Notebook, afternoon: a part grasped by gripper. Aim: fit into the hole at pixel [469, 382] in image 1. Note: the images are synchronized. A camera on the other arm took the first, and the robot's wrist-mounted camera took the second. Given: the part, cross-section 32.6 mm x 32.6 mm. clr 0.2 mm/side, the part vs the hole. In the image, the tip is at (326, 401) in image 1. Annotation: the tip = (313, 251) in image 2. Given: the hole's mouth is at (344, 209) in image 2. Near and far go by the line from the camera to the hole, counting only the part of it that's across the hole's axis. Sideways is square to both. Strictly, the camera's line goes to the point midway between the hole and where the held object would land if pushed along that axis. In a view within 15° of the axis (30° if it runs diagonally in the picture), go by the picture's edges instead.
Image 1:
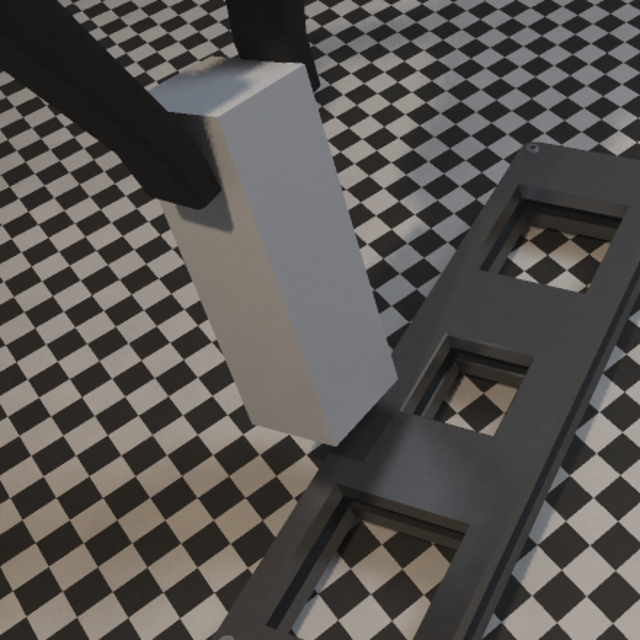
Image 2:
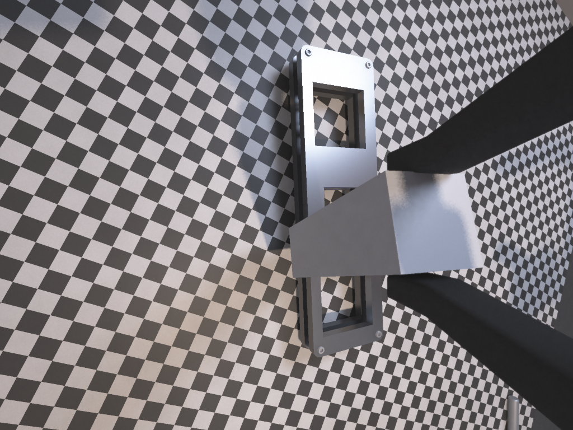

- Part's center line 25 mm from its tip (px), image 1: (304, 338)
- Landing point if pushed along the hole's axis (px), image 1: (337, 422)
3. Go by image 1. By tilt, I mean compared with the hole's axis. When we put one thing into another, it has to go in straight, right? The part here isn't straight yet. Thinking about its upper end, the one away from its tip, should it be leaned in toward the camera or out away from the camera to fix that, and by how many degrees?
In toward the camera, 13 degrees.
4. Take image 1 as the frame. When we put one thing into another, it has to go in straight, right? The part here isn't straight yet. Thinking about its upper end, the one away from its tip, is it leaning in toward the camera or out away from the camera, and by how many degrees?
Out away from the camera, 13 degrees.
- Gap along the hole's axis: 12.1 mm
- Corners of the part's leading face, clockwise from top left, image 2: (288, 228), (333, 226), (338, 274), (292, 277)
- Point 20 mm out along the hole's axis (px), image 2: (360, 208)
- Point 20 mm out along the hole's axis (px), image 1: (456, 344)
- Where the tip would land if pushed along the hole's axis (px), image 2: (305, 249)
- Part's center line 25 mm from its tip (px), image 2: (329, 247)
